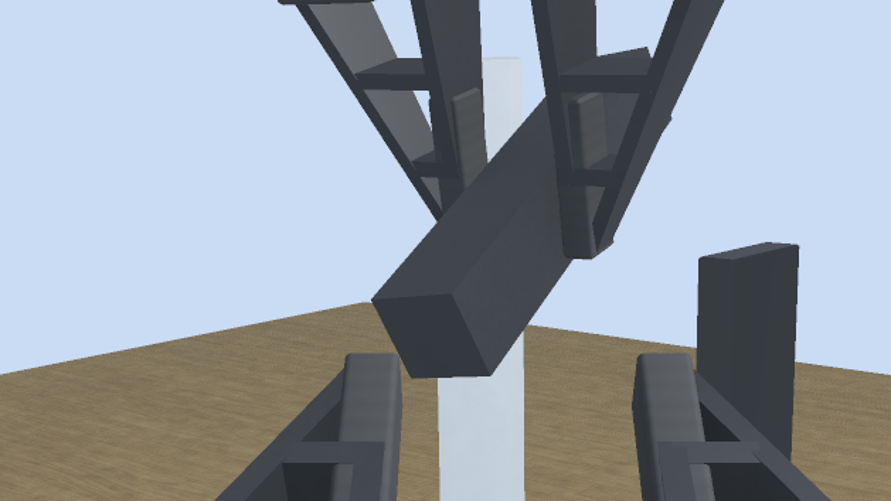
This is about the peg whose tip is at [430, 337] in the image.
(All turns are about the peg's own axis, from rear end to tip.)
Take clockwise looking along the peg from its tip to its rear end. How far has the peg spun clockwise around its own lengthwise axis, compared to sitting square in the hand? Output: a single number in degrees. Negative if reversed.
-9

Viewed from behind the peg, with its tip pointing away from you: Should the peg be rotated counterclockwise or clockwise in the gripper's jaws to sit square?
Counterclockwise

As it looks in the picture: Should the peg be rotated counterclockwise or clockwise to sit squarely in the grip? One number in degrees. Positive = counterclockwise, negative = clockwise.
-9

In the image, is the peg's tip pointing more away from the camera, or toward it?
Toward

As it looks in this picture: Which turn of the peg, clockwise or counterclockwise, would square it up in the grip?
Clockwise
